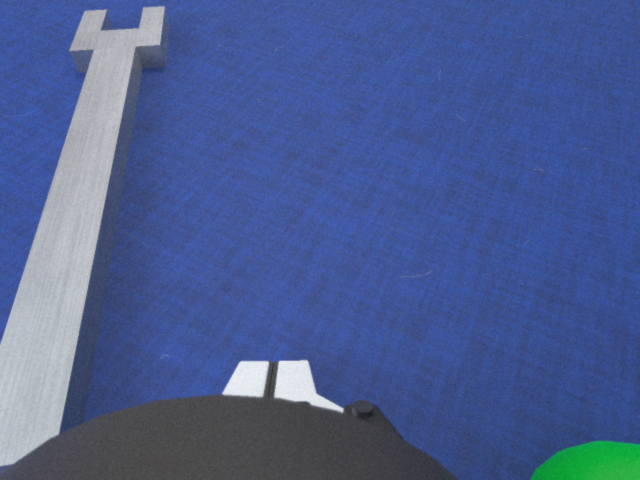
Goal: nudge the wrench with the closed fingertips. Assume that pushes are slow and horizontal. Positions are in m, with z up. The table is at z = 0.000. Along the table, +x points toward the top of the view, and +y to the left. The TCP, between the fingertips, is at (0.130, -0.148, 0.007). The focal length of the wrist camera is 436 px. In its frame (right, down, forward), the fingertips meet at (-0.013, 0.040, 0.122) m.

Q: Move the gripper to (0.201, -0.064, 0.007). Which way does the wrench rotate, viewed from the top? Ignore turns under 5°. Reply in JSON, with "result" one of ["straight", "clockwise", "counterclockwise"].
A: {"result": "clockwise"}

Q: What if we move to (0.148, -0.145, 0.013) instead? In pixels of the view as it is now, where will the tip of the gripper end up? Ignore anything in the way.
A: (266, 311)
